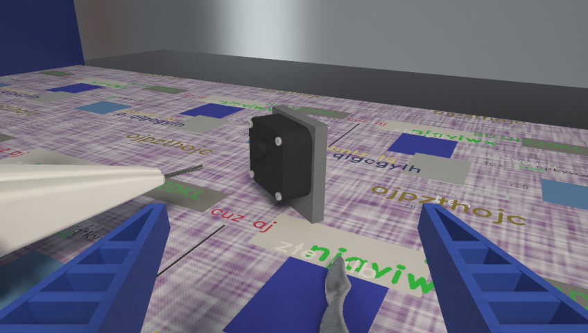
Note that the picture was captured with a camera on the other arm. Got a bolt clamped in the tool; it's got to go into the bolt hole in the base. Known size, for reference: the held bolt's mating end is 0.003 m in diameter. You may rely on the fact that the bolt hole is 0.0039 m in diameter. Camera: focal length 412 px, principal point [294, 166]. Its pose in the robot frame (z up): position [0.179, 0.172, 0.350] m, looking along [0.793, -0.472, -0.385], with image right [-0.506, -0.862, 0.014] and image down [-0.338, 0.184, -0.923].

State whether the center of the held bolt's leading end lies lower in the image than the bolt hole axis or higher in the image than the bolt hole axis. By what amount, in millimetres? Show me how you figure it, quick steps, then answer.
Leading end at [202, 166], bolt hole at [256, 150]
Gap along the axis ≈ 37.9 mm
Pushed straight in, it lands at [261, 155]
Its miss has a component of 6.0 px down in the image
Scale that way ≈ 1.58 px/mm
Offset = 6.0 / 1.58 = 3.8 mm
Final answer: Lower, 3.8 mm

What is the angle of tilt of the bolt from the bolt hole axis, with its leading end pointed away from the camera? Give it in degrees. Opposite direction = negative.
-4

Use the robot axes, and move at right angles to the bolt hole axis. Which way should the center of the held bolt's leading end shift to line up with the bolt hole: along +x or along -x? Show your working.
Move down in the image ≈ -3.8 mm, along [-0.39, 0.00, -0.92]
Move farther from the camera ≈ 5.3 mm, along [0.92, 0.00, -0.39]
x: -3.8 × -0.39 + 5.3 × 0.92 = 6.4 mm
Final answer: +x

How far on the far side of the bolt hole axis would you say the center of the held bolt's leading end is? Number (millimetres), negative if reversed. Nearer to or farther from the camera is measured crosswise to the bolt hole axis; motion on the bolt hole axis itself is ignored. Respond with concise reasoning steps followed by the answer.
Leading end at [202, 166], bolt hole at [256, 150]
Gap along the axis ≈ 37.9 mm
Pushed straight in, it lands at [261, 155]
Its miss has a component of 3.4 px closer to the camera
Scale that way ≈ 0.64 px/mm
Offset = 3.4 / 0.64 = 5.3 mm
Final answer: -5.3

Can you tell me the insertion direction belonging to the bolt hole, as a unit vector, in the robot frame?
[0.00, -1.00, 0.00]

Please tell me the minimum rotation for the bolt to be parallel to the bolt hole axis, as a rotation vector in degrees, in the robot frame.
[6, 0, 2]
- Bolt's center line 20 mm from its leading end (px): [168, 175]
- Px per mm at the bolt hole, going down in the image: 1.6
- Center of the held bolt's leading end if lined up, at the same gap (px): [199, 160]
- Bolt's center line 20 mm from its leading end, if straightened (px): [168, 172]
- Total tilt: 6°
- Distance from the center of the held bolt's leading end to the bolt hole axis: 6.5 mm
